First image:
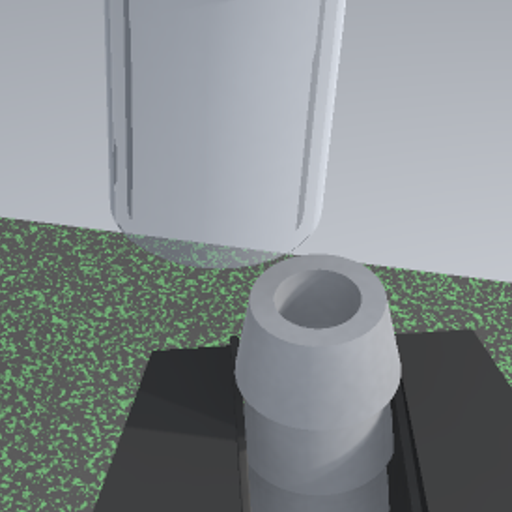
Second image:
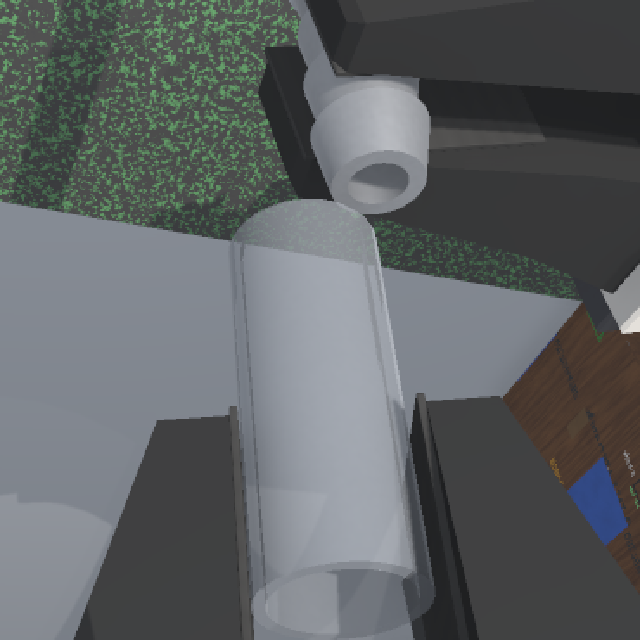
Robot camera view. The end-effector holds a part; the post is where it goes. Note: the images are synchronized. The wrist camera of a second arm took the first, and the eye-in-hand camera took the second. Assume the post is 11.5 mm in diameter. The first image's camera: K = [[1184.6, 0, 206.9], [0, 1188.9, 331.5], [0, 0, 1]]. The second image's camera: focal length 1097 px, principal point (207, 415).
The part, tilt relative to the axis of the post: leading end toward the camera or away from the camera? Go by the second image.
away
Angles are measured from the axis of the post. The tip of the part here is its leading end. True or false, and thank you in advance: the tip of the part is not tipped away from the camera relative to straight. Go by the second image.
False
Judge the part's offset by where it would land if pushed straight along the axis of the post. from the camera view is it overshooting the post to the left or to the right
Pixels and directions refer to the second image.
to the left
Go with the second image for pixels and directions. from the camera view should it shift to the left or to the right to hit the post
to the right
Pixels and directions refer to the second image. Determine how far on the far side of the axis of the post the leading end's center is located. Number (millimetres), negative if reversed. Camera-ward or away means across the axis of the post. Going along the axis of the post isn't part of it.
3.6
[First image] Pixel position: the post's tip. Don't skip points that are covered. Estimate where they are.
(317, 298)
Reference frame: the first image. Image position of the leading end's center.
(215, 205)
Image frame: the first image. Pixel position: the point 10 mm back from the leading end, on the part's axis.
(221, 72)
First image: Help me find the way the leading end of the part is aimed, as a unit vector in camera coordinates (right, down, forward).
[-0.03, 0.75, 0.67]
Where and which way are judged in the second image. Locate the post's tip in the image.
(378, 183)
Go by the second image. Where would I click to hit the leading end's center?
(302, 250)
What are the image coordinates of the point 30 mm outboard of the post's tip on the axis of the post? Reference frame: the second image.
(426, 473)
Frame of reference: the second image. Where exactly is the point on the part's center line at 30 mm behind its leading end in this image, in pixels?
(333, 527)
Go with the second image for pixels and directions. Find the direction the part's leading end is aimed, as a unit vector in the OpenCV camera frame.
[-0.04, -0.82, 0.56]
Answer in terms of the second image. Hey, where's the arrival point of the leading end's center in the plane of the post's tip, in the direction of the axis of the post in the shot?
(298, 221)
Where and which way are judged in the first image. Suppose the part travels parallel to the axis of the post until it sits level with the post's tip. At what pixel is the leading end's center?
(218, 245)
